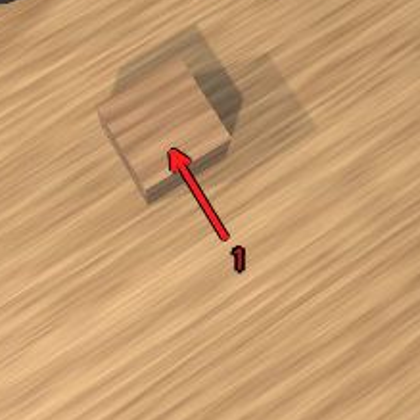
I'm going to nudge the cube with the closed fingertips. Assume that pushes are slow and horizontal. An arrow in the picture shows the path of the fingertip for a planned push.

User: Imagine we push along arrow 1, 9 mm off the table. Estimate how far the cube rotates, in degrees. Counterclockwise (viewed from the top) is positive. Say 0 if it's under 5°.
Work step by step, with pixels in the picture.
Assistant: The push goes from (224, 237) to (172, 152).
In the picture, it goes mostly up.
The center of mass is at (163, 132). Projected to the push's height, it's at (163, 137).
The push's line passes through the center of mass.
Pushing up, through the center of mass, slides it with almost no turn.
Answer: 0
